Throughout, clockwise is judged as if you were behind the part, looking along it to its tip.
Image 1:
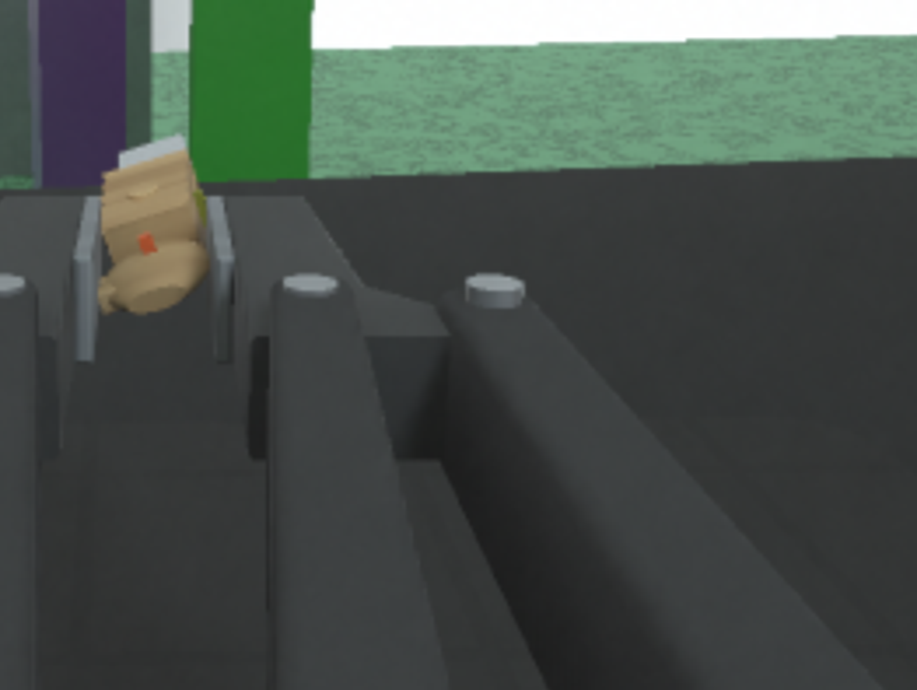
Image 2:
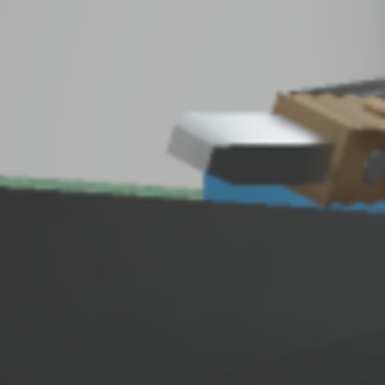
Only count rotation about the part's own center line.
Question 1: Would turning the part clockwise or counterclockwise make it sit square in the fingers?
clockwise
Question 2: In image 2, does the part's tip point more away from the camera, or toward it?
toward
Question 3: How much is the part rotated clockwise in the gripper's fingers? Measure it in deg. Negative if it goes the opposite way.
-18.2
